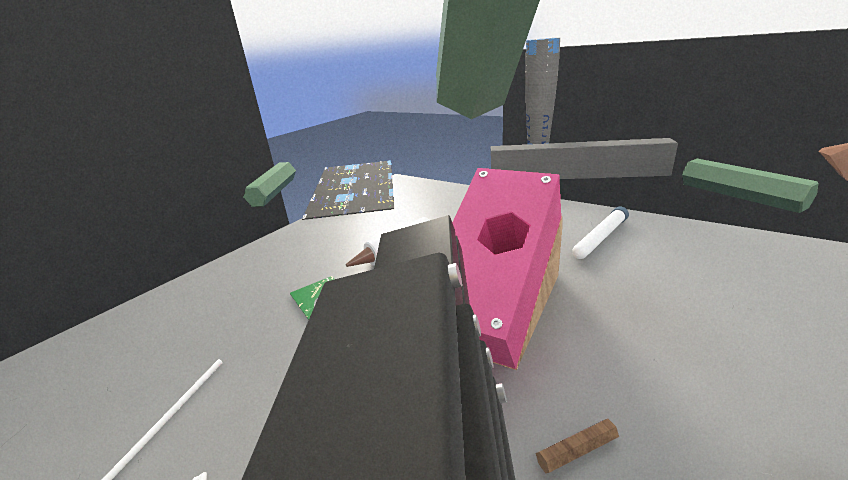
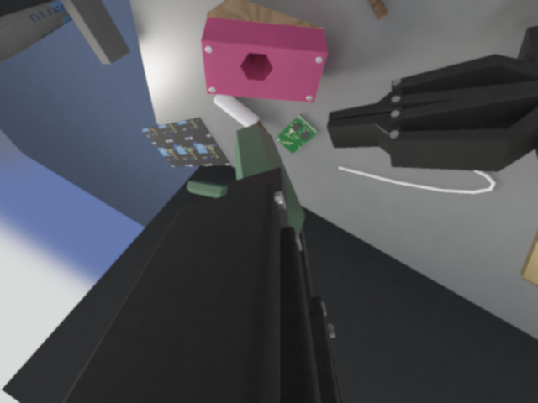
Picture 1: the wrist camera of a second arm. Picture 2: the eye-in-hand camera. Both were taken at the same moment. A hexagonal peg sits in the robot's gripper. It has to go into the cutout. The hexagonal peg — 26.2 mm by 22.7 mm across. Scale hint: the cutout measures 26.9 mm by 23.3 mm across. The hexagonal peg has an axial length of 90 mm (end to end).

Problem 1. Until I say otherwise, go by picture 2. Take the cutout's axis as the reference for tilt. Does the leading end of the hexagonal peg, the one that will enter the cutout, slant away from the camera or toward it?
away
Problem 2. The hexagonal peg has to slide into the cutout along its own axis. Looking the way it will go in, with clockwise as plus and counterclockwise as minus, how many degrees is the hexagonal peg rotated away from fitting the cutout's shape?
-23°
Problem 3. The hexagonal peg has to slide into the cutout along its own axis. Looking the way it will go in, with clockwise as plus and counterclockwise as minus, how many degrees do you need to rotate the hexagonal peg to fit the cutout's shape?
+23°
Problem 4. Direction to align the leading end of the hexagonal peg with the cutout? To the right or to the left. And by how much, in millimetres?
0 mm
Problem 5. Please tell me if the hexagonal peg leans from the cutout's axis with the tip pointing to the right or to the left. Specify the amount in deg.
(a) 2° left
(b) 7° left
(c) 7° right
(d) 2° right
b
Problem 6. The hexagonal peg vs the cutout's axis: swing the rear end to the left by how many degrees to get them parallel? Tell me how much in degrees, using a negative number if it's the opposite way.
7
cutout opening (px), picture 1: (503,232)
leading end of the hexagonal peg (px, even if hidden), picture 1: (468,90)
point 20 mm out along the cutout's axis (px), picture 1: (496,206)
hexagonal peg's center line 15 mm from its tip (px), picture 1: (476,56)
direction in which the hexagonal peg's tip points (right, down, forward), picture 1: [-0.05, 0.38, 0.92]
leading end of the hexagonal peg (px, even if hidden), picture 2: (252,142)
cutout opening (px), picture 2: (257,68)
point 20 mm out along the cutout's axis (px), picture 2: (256,83)
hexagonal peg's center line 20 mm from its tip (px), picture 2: (255,154)
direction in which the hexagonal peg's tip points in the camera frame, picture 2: [-0.14, -0.55, 0.82]
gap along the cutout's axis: 81 mm
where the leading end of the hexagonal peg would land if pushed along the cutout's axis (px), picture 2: (257,68)
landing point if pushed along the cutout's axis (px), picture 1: (503,232)
